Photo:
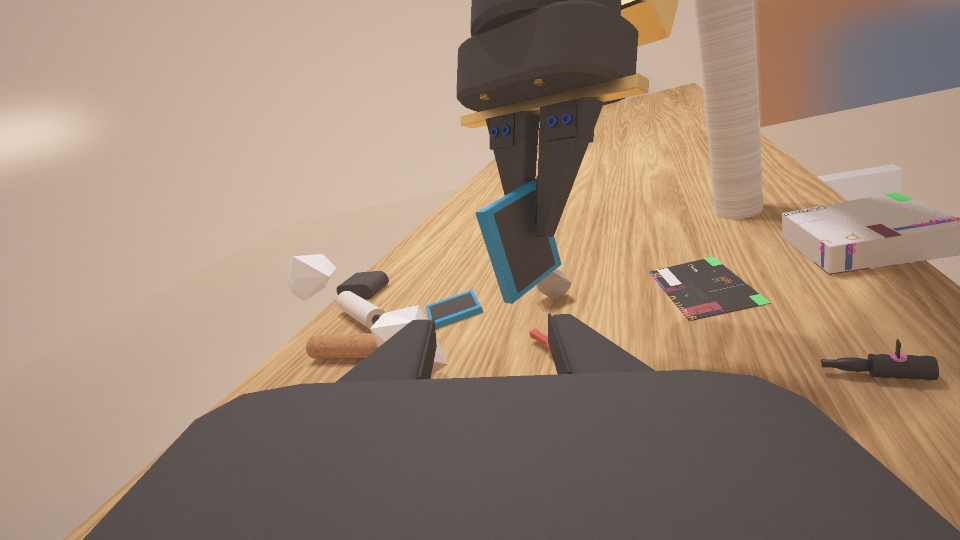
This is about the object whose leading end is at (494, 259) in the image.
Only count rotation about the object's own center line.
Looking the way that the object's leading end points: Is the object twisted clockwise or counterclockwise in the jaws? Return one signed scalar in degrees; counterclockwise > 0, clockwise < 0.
-2
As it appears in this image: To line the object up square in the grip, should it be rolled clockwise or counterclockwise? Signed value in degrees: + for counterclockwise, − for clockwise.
-2
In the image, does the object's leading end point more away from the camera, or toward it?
toward
